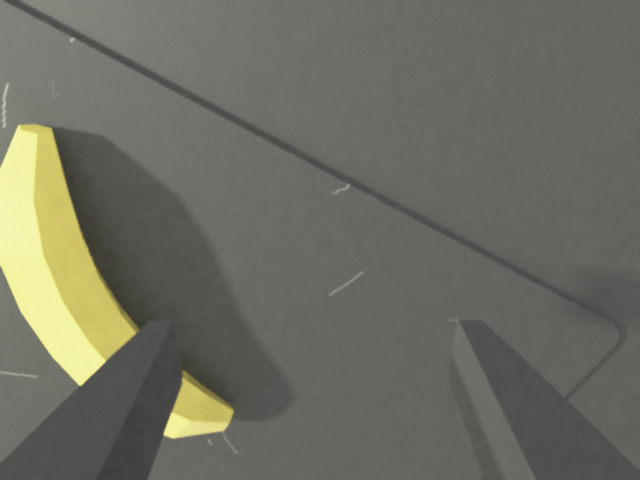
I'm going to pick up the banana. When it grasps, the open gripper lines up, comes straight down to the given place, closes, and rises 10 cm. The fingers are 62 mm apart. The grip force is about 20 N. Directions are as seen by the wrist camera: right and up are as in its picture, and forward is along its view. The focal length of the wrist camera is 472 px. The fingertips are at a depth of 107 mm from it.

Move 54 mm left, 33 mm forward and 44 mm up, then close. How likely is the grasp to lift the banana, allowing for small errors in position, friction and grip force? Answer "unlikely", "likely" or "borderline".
unlikely

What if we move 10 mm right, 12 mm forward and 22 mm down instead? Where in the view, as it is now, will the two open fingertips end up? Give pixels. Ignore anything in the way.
(234, 425) and (479, 424)

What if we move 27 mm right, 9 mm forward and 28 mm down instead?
(301, 455) and (552, 454)

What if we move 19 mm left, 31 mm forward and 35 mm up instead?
(145, 205) and (357, 205)

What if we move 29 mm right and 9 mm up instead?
(307, 310) and (580, 309)
